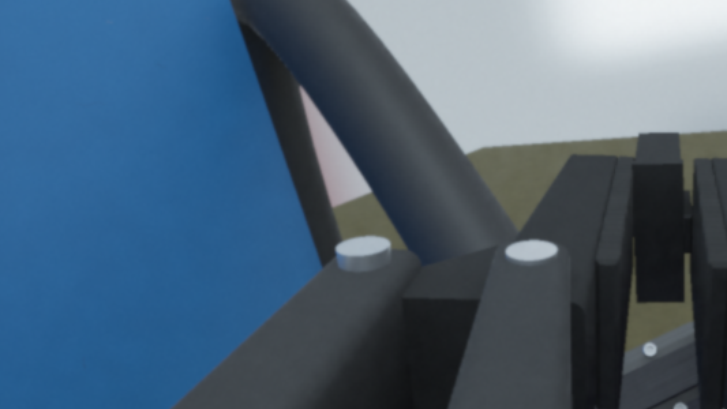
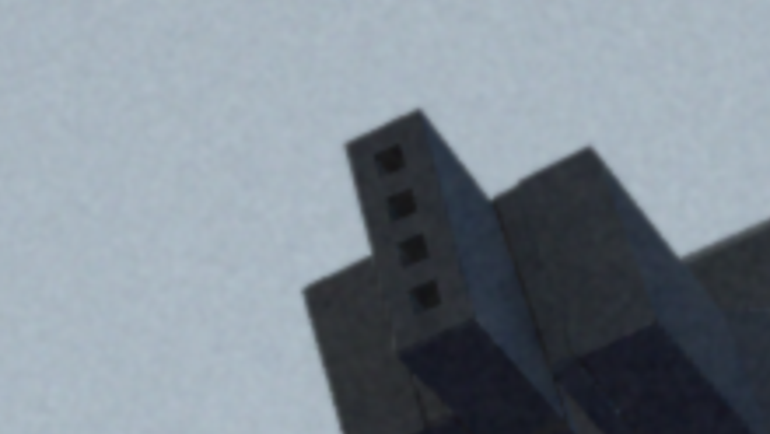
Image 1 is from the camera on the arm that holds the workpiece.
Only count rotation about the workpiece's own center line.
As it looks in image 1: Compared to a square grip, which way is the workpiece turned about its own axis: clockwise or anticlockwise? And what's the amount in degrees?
anticlockwise, 3°
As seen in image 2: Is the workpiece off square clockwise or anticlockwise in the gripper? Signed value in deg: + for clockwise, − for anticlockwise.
+3
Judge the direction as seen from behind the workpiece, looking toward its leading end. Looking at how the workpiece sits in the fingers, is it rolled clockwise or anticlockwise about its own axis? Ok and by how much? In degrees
anticlockwise, 3°
